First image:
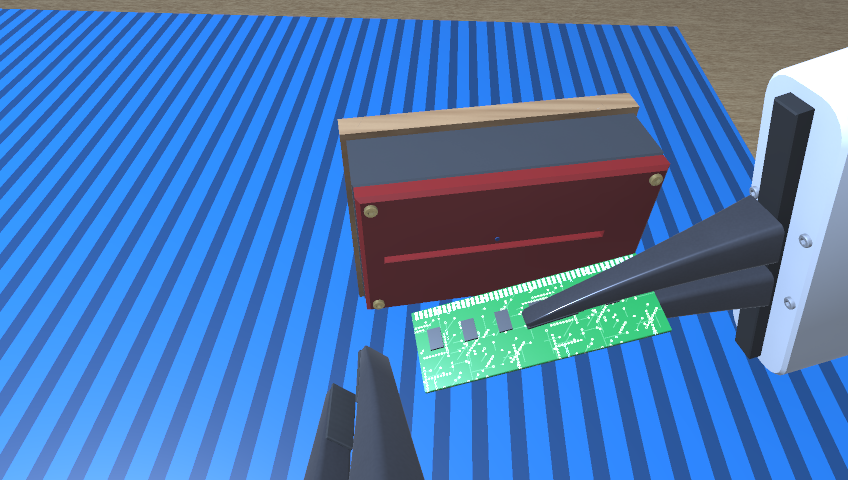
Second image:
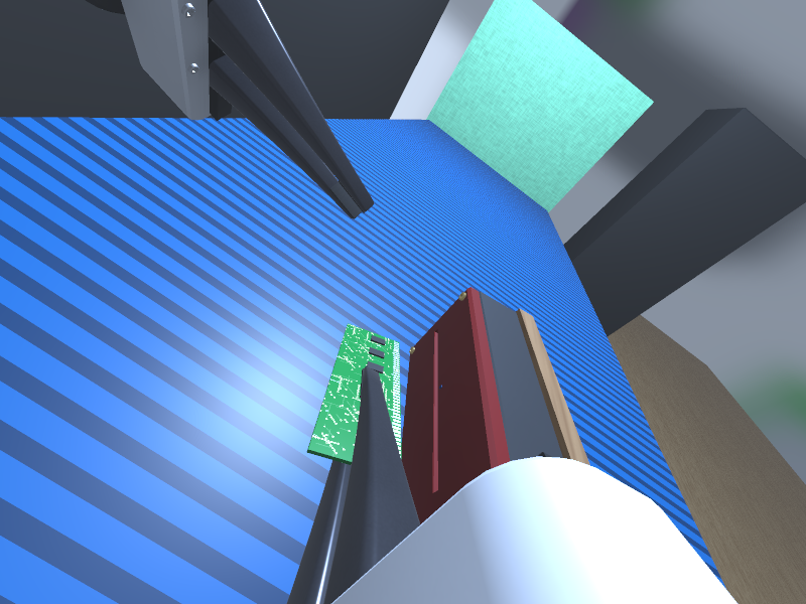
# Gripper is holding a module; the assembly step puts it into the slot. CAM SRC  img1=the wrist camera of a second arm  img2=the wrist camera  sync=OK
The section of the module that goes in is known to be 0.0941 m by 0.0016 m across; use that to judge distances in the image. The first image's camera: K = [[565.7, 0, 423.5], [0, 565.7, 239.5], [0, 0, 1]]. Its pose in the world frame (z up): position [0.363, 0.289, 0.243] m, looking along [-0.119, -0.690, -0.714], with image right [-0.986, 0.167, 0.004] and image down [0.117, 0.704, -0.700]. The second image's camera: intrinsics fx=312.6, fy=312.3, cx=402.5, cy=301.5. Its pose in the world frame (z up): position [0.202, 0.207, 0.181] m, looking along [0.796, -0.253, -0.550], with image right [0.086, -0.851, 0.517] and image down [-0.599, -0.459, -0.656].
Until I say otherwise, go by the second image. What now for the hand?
Tilt the module's rear end 5.2° toward the top of the picture and 6.0° to the near side, pivoting on its leading end. Twist it 15.2° clockwise, as seen from its rear end. Shift the module 7.6 mm toward the top of the picture and 0.8 mm to the far side. Then guide it straight in.

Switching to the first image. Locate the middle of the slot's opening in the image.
(496, 246)

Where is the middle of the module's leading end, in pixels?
(521, 284)

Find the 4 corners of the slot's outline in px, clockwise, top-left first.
(386, 257), (601, 231), (599, 236), (387, 262)

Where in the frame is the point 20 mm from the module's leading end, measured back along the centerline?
(535, 327)

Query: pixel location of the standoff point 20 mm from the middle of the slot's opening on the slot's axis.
(508, 282)

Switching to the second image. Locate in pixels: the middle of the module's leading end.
(399, 392)

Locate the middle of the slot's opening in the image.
(435, 391)

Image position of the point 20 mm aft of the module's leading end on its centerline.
(362, 379)

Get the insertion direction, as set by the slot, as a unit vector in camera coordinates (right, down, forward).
[0.85, 0.46, 0.25]

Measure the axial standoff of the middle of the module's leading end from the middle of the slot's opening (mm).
18.5

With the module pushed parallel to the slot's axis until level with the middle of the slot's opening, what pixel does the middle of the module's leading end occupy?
(430, 406)

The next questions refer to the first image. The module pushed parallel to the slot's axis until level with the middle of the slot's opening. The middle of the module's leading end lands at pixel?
(509, 252)

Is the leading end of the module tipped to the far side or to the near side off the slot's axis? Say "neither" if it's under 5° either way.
near side
